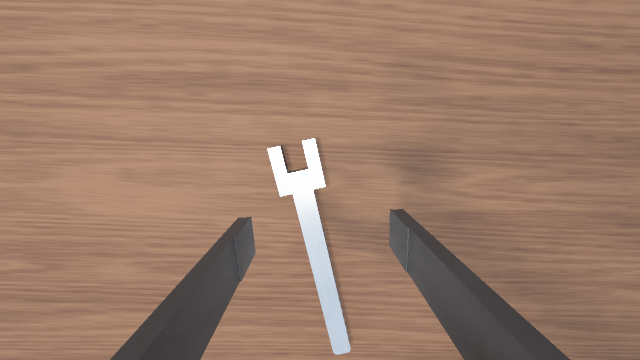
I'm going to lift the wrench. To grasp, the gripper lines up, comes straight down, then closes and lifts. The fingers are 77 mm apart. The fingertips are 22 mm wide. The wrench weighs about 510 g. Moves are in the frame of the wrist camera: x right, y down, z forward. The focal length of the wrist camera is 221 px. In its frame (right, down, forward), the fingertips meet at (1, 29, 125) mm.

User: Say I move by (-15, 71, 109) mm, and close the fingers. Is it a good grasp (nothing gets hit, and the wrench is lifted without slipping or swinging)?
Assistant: Yes.

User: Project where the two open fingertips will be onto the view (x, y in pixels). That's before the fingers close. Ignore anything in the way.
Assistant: (270, 276) and (343, 272)

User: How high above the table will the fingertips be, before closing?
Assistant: 6 mm
